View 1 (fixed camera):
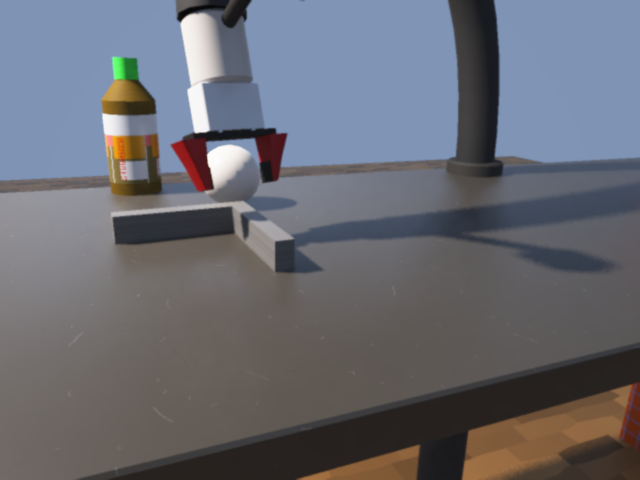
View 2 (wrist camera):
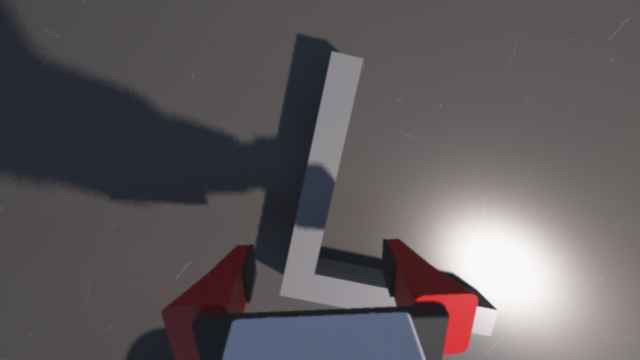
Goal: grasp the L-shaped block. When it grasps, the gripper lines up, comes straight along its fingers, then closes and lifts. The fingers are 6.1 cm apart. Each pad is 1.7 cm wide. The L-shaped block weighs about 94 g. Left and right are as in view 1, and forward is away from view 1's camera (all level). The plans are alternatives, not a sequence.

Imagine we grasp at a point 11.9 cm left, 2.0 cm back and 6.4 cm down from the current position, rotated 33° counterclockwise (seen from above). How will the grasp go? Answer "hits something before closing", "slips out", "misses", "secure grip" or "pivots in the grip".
hits something before closing

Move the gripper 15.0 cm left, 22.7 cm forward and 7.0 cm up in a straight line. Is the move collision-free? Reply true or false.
false

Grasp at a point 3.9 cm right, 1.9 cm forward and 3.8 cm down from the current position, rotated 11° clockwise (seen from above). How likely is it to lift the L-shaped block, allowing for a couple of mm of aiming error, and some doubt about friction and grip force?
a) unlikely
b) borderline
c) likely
a

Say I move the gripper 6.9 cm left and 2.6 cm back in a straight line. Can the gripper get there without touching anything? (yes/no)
yes

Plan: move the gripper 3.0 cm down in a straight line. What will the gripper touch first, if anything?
Nothing

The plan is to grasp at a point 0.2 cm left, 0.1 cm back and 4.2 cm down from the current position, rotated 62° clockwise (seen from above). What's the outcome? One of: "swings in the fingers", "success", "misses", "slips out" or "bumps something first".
bumps something first

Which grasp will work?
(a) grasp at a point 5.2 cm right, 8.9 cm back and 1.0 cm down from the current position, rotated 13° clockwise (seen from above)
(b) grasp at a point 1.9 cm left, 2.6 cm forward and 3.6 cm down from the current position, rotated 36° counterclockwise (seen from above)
(b)

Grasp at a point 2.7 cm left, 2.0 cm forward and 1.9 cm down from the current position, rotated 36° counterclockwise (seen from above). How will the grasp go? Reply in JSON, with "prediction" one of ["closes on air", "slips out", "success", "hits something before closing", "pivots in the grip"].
{"prediction": "closes on air"}
